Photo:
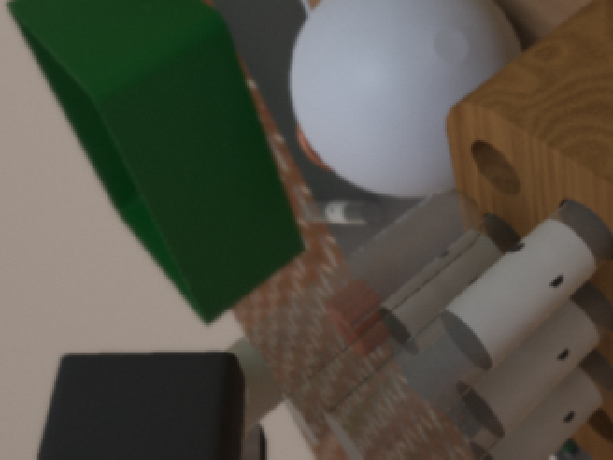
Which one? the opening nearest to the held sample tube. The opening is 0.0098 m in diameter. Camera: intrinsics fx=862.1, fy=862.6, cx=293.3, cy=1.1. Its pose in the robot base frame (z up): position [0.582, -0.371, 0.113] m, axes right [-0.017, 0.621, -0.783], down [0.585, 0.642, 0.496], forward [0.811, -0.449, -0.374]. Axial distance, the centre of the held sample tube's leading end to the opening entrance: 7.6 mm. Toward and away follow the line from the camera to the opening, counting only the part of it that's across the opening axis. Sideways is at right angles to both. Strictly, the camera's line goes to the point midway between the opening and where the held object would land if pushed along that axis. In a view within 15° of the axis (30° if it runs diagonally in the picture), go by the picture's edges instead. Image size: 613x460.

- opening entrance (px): [495, 168]
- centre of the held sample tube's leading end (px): [471, 204]
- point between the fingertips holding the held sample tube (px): [173, 404]
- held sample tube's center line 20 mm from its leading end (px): [370, 284]
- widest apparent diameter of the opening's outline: 68 px
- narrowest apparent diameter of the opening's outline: 29 px
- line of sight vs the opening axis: 63.8°
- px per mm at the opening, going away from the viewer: 3.0
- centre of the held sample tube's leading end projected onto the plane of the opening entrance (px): [508, 174]

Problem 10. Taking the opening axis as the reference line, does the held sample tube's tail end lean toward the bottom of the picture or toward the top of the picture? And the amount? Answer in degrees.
1.2° up

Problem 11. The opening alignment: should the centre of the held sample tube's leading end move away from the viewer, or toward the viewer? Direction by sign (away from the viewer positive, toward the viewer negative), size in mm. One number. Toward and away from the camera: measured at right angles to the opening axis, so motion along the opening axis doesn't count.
1.9

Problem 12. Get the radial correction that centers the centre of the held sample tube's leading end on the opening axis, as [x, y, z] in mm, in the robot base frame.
[1.5, -2.2, 0.0]

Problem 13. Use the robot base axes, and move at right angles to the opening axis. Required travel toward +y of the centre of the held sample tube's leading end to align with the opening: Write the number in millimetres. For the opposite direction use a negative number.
-2.2

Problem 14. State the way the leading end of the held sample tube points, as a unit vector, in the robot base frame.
[0.14, -0.01, -0.99]

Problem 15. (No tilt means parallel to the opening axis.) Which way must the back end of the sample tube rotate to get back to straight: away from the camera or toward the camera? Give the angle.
Away from the camera, 8.2°

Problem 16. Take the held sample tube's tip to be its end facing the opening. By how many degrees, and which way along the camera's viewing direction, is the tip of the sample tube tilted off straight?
8.2° away from the camera
